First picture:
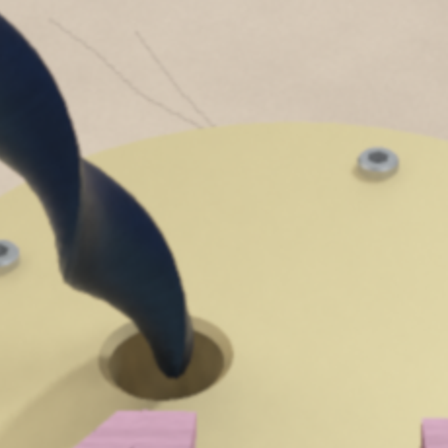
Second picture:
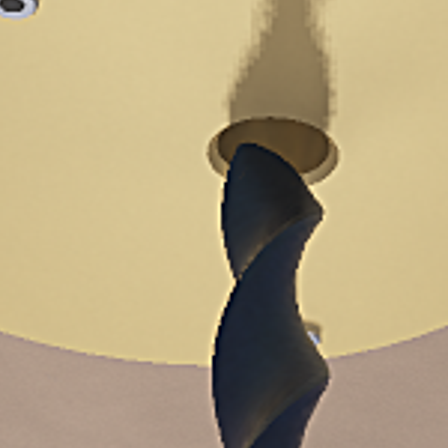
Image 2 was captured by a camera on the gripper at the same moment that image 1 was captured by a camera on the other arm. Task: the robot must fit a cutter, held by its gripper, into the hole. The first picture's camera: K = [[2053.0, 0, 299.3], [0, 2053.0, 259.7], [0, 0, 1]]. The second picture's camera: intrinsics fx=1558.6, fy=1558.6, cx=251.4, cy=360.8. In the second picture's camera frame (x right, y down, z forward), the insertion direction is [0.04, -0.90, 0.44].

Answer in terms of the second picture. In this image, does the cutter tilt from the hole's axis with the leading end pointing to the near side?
No
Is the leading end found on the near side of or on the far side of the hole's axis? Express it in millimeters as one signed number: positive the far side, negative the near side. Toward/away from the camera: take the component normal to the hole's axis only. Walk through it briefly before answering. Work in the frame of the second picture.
The second picture: leading end at (273,176), hole at (272,155)
The first picture: leading end at (171,335), hole at (165,356)
Let g be the gap along the axis, d the offset away from the second picture's camera, and s the offset to the right in the second picture
s ≈ 0.1 mm
In the second picture it looks 2.1 mm out along the axis: 0.83 g + 0.55 d = 2.1
In the first picture it looks 0.7 mm across the axis (right is positive): 0.72 d - 0.69 s = 0.7
Solving: g = 1.8 mm, d = 1.1 mm
Final answer: 1.1
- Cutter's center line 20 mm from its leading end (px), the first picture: (92,228)
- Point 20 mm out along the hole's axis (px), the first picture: (155,190)
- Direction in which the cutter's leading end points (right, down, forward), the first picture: [0.31, 0.51, 0.80]
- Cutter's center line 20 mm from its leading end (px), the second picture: (271,292)
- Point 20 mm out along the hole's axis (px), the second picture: (265,333)
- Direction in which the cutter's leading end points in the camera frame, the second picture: [0.02, -0.61, 0.79]
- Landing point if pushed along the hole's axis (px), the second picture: (273,161)
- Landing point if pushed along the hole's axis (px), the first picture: (172,350)
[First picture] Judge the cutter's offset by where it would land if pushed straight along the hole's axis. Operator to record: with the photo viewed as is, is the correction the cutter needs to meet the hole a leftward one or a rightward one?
Leftward
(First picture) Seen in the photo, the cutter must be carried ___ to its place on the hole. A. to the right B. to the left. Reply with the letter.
B
